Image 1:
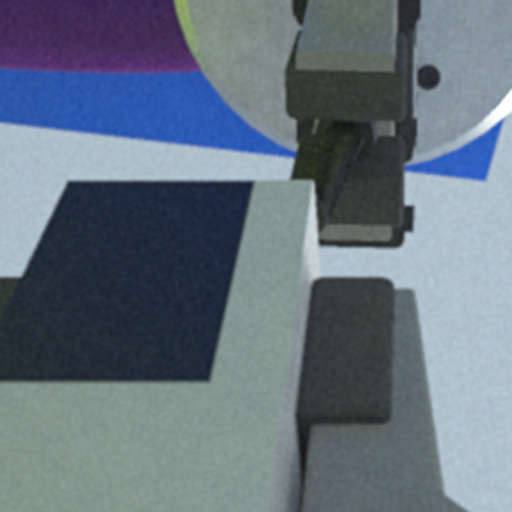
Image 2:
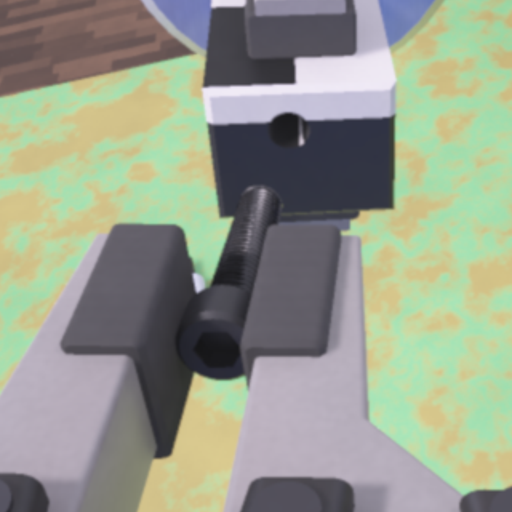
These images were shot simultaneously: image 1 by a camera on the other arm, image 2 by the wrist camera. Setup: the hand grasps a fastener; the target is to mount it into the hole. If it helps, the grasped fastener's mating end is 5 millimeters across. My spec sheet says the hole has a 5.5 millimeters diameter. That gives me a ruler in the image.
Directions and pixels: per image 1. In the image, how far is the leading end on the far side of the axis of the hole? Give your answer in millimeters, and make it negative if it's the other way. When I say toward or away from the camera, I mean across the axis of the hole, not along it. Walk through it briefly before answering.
Image 1: leading end at (306, 216), hole at (256, 308)
Image 2: leading end at (261, 203), hole at (288, 130)
Let g be the gap along the axis, d the offset away from image 1's camera, and s the offset to the right in image 1
s ≈ 3.4 mm
In image 1 it looks 11.0 mm out along the axis: 0.63 g - 0.78 d + 0.02 s = 11.0
In image 2 it looks -3.4 mm across the axis (right is positive): -0.97 d - 0.24 s = -3.4
Solving: g = 20.7 mm, d = 2.7 mm
Answer: 2.7

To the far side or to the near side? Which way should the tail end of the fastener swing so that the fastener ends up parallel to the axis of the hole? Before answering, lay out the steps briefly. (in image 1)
Leading end at (306, 216)
20 mm back along its center line: (340, 146)
If it were straight, that would be at (319, 127)
The difference has a component of 13.0 px to the far side
At about 7.04 px/mm, that's 13.0 / 7.04 = 1.8 mm
Its tail end leans asin(1.8 / 20) = 5° that way, so its leading end points to the near side
Answer: Near side

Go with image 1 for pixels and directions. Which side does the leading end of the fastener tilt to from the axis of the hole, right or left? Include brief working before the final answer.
Leading end at (306, 216)
20 mm back along its center line: (340, 146)
If it were straight, that would be at (319, 127)
The difference has a component of 23.9 px right
At about 8.0 px/mm, that's 23.9 / 8.0 = 3.0 mm
Its tail end leans asin(3.0 / 20) = 9° that way, so its leading end points left
Answer: Left
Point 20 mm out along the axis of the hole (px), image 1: (278, 193)
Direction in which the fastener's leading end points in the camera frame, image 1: [-0.13, 0.54, -0.83]
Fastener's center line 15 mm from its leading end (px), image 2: (240, 273)
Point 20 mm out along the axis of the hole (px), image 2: (291, 218)
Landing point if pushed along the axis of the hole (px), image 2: (261, 112)
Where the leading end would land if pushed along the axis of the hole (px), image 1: (288, 335)

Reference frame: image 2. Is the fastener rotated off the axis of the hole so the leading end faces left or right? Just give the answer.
Right
